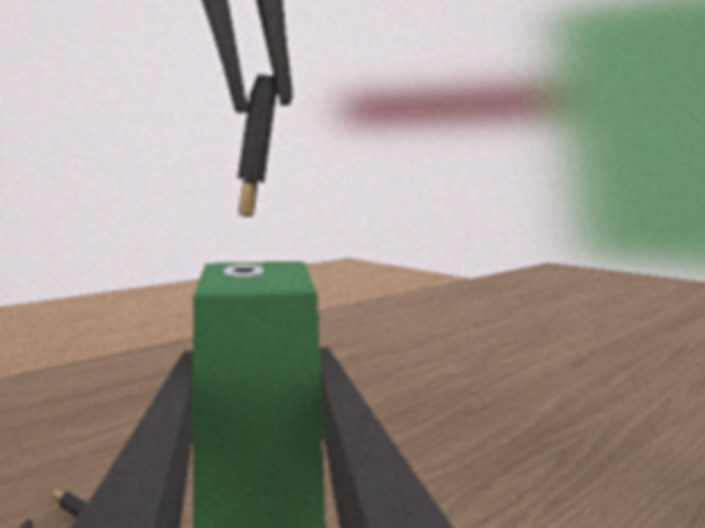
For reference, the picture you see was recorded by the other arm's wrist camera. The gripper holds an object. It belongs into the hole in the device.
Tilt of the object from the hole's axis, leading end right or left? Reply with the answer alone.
Left

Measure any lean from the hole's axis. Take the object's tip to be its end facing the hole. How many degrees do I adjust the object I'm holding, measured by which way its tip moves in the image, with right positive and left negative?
9.4°

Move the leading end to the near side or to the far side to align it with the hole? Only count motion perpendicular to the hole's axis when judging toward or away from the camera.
Near side

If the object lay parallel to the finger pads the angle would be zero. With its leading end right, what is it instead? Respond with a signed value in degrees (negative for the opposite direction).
-18.3

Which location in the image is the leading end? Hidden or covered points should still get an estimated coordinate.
[245, 216]

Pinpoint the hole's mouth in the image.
[243, 270]

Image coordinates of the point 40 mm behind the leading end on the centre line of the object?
[263, 89]

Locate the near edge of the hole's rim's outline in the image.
[243, 273]

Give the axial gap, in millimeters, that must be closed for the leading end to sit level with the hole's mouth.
9.7 mm

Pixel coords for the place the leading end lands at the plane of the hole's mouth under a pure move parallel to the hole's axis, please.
[246, 249]

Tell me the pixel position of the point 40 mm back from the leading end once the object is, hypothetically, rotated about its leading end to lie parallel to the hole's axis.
[243, 87]
